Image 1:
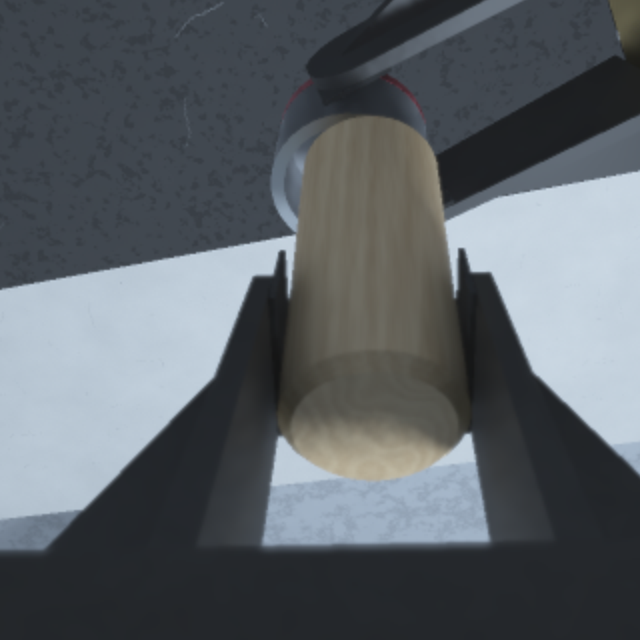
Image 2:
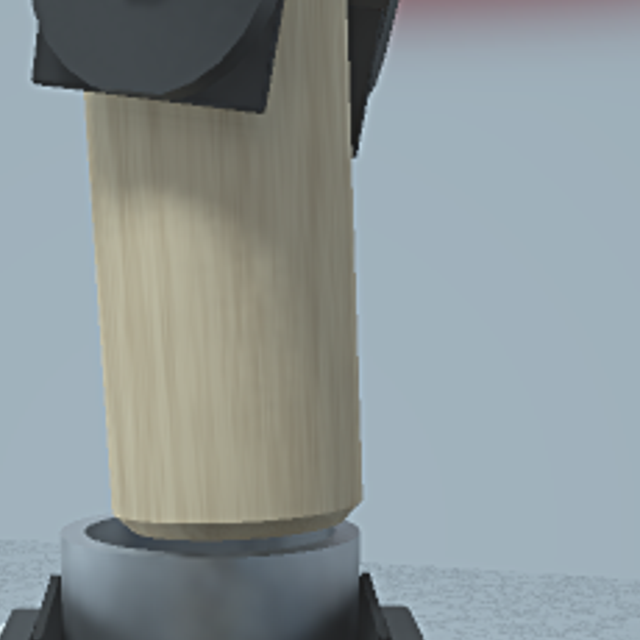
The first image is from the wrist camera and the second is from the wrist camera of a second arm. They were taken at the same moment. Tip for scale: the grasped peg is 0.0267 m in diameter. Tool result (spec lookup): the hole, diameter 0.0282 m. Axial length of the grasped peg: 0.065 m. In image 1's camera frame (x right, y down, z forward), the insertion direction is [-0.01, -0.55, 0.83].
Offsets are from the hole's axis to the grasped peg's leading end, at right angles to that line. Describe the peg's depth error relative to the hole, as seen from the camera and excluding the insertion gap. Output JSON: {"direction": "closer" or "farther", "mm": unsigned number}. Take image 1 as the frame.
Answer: {"direction": "closer", "mm": 5}

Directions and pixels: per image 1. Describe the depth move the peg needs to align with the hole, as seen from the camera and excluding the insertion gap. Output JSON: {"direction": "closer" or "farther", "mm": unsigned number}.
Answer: {"direction": "farther", "mm": 5}

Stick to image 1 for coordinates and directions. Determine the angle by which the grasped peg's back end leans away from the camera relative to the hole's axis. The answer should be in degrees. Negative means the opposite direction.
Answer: 3

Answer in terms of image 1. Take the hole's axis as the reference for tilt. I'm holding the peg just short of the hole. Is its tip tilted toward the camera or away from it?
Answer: Toward the camera.

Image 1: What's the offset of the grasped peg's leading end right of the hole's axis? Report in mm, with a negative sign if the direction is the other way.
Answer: 4
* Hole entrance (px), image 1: (352, 186)
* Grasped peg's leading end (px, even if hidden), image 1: (370, 169)
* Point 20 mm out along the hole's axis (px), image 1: (350, 242)
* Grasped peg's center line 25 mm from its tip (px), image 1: (371, 246)
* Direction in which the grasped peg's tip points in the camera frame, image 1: [-0.02, -0.59, 0.80]
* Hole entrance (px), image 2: (210, 528)
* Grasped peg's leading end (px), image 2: (238, 522)
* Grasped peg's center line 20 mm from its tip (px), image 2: (228, 333)
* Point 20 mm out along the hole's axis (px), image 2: (209, 348)
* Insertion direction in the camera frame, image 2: [0.00, 0.98, 0.17]
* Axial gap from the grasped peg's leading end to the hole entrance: 2 mm
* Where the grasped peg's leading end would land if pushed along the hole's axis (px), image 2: (238, 537)
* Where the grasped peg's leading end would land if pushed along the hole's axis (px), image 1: (370, 165)

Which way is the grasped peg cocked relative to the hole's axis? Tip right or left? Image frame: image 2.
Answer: Right

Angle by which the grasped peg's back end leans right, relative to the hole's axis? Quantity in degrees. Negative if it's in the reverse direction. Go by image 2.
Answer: -3
